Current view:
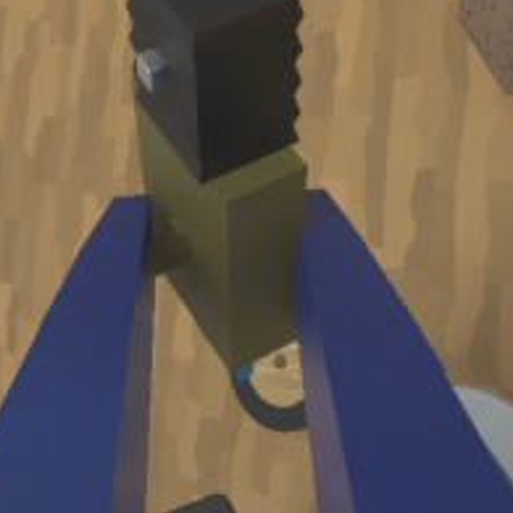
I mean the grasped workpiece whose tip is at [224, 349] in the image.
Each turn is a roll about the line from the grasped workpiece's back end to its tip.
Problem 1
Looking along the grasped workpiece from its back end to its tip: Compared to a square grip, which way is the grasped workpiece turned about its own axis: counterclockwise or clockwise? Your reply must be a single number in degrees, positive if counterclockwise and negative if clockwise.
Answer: 28

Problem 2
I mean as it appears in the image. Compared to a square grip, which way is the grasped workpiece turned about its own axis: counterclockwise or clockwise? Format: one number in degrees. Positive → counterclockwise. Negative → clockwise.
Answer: 28

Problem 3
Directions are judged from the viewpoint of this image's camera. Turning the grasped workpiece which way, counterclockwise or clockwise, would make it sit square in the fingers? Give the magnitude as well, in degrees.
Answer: 28° clockwise

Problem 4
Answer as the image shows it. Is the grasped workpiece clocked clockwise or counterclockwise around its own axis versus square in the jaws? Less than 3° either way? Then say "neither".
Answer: Counterclockwise
